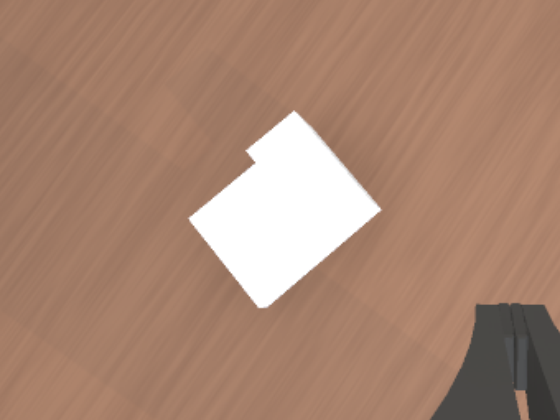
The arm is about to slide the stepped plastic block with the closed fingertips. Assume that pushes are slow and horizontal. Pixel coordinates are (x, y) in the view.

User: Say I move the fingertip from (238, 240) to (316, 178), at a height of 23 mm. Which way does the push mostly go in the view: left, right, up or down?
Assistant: right

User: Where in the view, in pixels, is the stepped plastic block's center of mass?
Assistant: (296, 201)

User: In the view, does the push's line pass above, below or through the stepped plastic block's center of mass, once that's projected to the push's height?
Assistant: Through it

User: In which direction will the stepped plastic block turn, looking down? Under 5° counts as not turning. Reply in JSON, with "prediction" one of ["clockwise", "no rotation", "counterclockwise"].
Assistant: {"prediction": "no rotation"}
